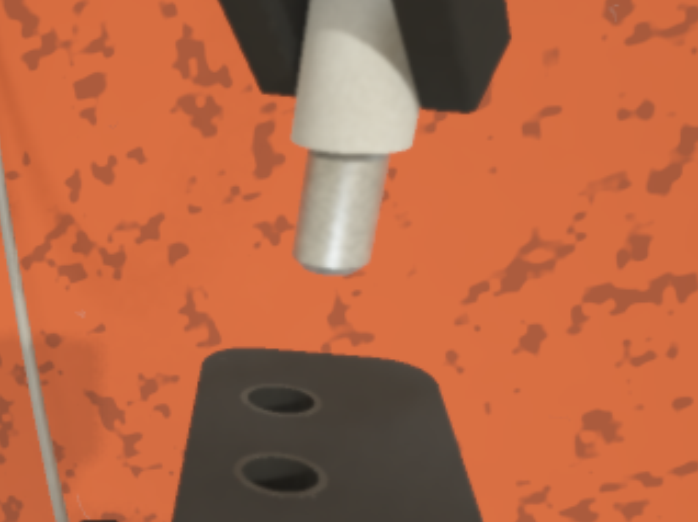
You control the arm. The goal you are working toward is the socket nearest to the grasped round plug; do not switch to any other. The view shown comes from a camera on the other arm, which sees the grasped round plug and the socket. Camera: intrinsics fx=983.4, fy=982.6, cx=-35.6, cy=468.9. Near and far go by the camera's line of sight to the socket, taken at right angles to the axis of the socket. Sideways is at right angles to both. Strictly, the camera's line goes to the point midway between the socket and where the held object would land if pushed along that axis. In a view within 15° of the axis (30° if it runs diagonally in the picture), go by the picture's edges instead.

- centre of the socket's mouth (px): (280, 474)
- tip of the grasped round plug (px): (328, 267)
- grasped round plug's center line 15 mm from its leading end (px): (352, 131)
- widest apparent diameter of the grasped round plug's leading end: 54 px
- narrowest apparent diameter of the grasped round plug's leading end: 16 px
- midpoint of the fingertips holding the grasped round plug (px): (378, 68)
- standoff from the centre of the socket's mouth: 25.5 mm
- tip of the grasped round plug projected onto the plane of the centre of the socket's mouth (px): (296, 462)
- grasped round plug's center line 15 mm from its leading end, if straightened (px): (351, 131)

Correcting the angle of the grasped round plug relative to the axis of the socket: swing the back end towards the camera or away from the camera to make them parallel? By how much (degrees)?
1° away

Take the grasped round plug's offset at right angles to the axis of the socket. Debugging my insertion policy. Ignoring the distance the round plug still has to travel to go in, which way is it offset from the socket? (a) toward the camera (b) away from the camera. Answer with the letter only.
b

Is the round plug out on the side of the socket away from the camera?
Yes
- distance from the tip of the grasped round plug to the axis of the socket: 4.2 mm
